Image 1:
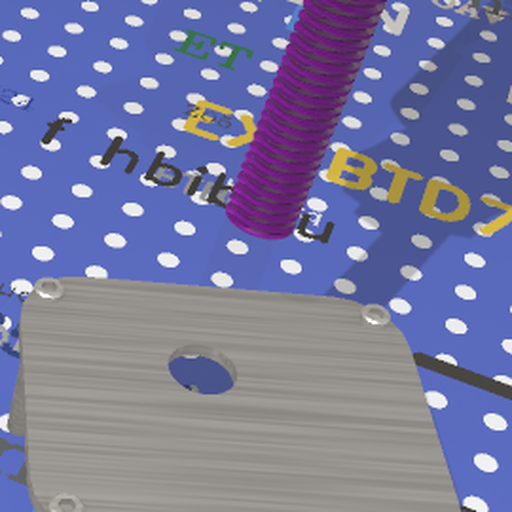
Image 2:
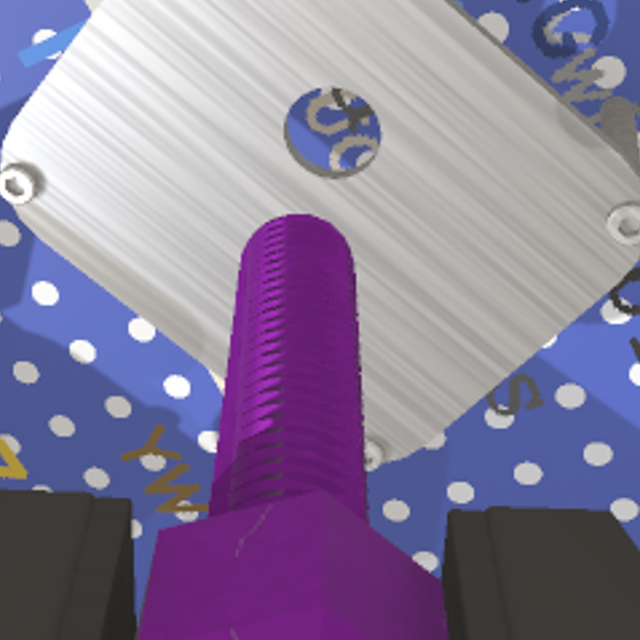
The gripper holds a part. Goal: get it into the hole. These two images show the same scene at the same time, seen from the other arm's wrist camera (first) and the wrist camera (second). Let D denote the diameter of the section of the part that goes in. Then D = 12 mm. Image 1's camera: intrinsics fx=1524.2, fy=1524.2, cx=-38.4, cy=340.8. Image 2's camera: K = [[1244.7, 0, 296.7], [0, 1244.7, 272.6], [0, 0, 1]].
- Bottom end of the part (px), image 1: [258, 221]
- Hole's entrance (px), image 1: [202, 369]
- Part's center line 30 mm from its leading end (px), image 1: [322, 57]
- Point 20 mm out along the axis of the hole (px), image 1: [229, 287]
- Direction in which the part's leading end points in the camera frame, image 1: [-0.21, 0.79, 0.58]
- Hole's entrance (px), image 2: [332, 133]
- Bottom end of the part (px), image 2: [297, 263]
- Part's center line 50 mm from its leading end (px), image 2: [286, 589]
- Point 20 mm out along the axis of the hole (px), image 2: [305, 201]
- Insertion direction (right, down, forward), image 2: [0.18, -0.48, 0.86]
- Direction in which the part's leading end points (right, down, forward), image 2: [0.02, -0.45, 0.89]
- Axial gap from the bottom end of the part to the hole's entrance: 34.2 mm
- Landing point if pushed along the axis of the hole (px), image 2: [345, 136]
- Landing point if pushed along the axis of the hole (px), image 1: [209, 366]

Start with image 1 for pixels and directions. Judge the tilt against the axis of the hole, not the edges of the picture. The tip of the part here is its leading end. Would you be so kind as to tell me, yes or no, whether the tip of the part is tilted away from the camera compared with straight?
No

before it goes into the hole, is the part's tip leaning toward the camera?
yes

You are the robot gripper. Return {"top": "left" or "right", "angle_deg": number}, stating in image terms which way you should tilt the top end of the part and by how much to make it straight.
{"top": "left", "angle_deg": 3}

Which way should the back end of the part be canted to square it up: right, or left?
It should be canted left.

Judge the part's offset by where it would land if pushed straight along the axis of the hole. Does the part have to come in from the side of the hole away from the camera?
Yes

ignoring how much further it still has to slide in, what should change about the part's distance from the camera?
make it closer

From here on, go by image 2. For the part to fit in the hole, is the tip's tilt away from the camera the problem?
Yes

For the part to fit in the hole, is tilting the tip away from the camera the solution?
No
